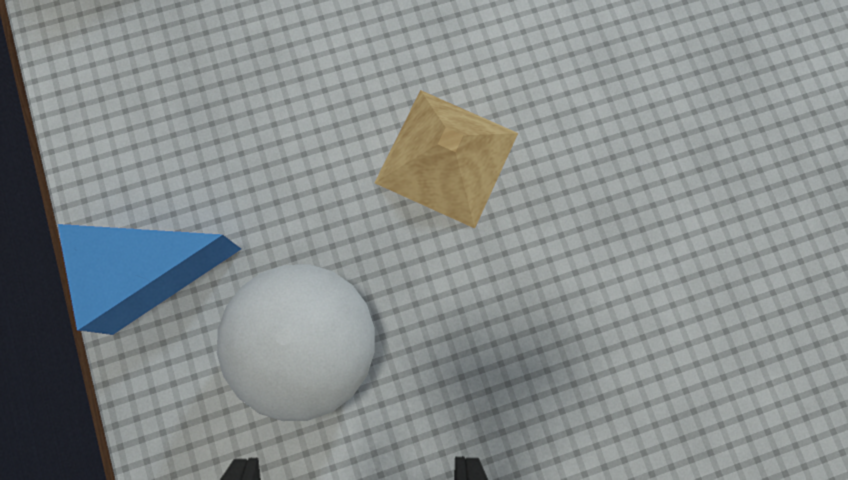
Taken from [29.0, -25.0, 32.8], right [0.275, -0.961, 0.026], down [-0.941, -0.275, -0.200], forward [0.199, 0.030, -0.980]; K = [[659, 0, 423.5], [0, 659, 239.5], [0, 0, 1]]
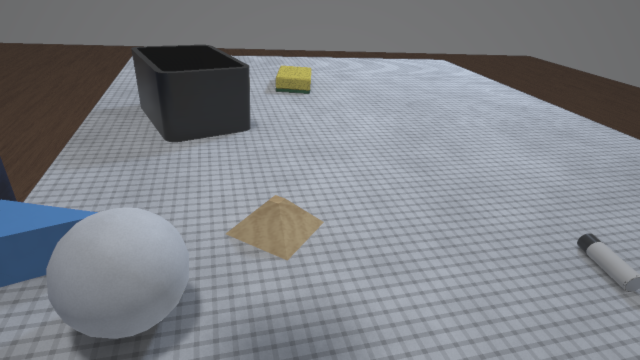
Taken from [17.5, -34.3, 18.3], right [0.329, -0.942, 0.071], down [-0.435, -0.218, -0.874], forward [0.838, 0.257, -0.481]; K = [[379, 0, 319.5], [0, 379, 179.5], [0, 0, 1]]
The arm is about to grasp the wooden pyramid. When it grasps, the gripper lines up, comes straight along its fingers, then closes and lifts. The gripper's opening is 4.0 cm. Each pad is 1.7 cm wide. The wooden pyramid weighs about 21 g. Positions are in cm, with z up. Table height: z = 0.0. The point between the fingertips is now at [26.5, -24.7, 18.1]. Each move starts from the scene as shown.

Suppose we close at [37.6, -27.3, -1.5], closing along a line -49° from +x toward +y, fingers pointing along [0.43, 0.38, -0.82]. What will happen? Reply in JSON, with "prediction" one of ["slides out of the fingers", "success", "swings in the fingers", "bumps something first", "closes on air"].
{"prediction": "bumps something first"}

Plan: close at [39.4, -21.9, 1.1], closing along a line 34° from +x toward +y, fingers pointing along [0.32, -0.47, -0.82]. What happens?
It slips out of the fingers as they lift.
